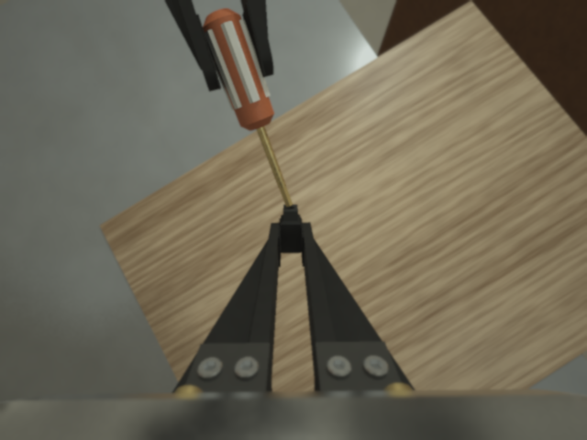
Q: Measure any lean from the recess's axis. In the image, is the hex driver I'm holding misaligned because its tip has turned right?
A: Yes

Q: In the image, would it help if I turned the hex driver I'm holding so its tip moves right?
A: No
